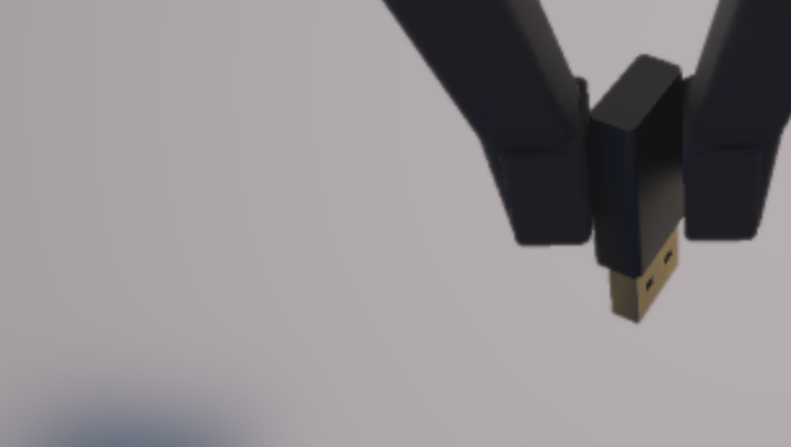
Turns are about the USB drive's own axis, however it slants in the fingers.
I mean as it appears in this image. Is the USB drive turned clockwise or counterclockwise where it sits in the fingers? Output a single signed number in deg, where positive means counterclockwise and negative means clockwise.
-28
